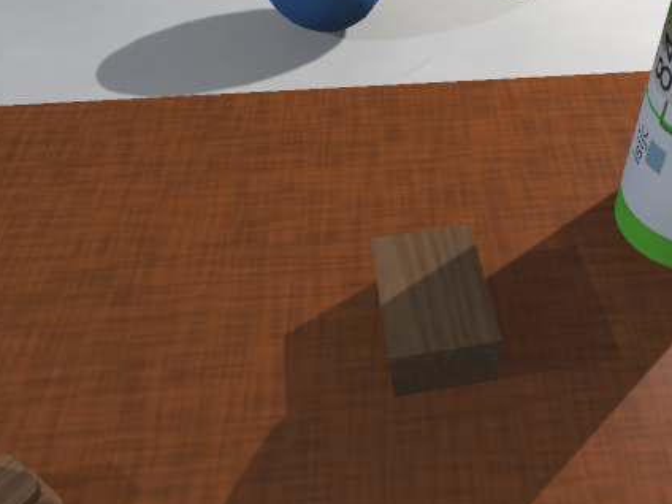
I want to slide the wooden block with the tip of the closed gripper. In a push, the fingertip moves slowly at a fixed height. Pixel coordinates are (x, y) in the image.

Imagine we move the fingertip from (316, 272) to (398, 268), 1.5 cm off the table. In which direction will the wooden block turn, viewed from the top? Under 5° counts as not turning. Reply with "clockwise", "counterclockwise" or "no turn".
clockwise

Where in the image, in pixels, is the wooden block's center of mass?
(433, 307)

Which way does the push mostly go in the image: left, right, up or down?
right
